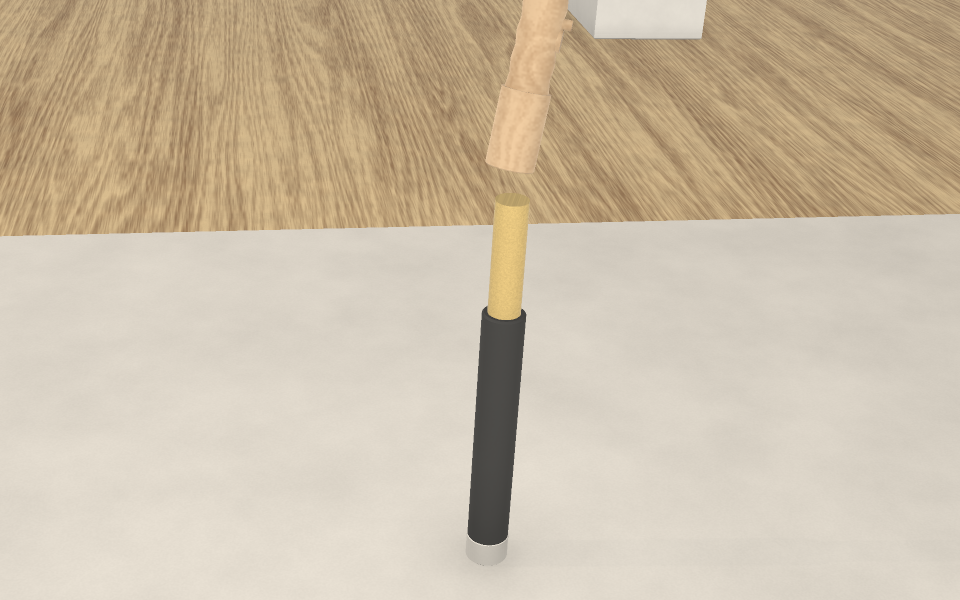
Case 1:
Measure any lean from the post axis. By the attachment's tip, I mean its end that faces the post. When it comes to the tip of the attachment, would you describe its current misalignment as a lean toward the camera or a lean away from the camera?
Toward
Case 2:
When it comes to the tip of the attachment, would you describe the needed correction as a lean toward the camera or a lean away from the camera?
Away
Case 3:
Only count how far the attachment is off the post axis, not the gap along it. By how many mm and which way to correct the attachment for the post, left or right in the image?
1.5 mm right
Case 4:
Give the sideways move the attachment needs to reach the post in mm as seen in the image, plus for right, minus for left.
+1.5 mm
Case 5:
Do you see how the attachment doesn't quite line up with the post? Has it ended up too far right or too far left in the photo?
It's ended up too far left.
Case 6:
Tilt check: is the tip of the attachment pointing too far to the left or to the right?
left
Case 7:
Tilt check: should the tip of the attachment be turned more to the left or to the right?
right
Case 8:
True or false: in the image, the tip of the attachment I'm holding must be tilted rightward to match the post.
True
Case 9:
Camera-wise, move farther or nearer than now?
Nearer
